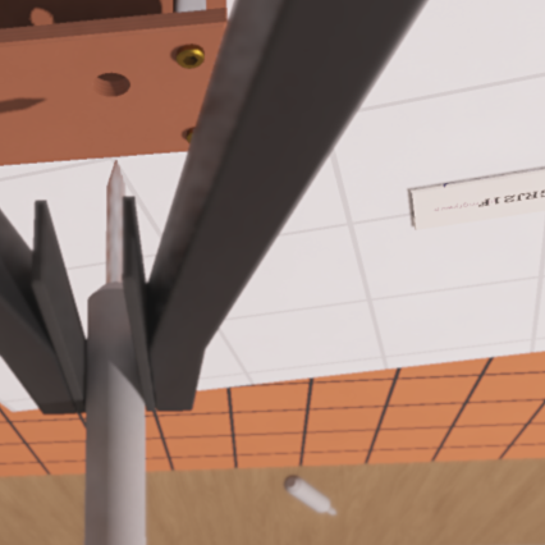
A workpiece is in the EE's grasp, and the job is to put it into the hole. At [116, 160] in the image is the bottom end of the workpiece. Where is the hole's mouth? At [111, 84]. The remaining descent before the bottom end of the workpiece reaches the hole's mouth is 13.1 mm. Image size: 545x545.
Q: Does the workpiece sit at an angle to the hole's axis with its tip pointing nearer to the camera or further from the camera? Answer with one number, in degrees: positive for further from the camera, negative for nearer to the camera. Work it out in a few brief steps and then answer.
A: If it were straight, the workpiece would be seen about 57° from end-on
It's seen about 57° from end-on
Its rear end leans 57 - 57 = 0°
Answer: 0

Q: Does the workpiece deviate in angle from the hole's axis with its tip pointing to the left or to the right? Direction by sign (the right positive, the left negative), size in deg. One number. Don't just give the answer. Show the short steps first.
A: Tip at [116, 160]
50 mm back along its center line: [115, 480]
If it were straight, that would be at [115, 480]
The difference has a component of 0.1 px to the left
At about 7.32 px/mm, that's 0.1 / 7.32 = 0.0 mm
Its rear end leans asin(0.0 / 50) = 0° that way
Answer: 0

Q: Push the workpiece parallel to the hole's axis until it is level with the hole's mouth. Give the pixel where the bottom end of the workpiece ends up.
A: [116, 86]
